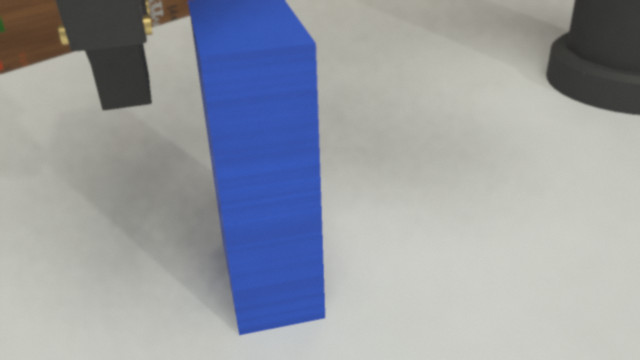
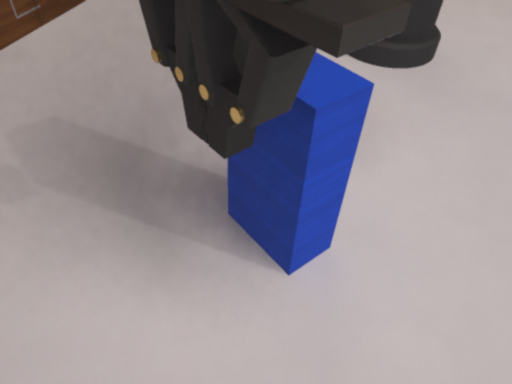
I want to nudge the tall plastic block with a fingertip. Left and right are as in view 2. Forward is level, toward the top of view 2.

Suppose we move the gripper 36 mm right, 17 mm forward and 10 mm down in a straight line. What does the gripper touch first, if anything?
The tall plastic block
